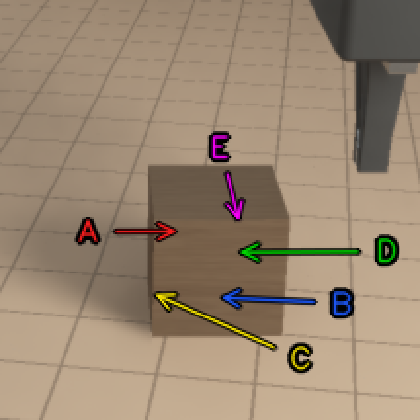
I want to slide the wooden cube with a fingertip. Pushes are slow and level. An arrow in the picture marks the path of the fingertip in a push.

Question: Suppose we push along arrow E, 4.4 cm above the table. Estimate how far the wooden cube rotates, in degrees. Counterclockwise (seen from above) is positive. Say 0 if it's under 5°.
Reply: -15

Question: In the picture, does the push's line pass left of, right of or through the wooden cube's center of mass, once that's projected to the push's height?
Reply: Right of it

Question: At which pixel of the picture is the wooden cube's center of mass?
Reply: (213, 248)

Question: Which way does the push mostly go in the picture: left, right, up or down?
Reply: down

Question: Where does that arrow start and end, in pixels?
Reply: From (227, 173) to (238, 217)
